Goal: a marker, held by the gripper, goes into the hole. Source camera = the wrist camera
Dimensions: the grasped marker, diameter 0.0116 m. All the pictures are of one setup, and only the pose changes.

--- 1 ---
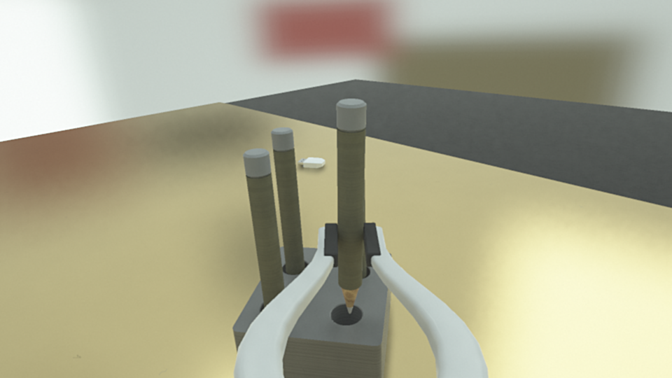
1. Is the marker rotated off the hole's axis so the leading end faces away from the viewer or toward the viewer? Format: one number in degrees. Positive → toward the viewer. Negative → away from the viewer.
-3

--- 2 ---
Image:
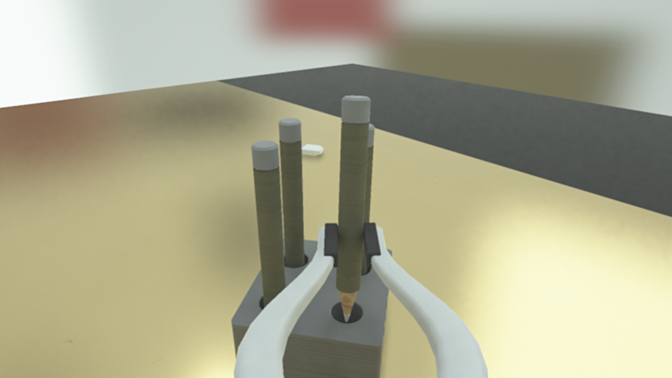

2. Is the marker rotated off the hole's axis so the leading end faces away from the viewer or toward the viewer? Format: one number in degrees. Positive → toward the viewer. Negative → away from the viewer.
+7
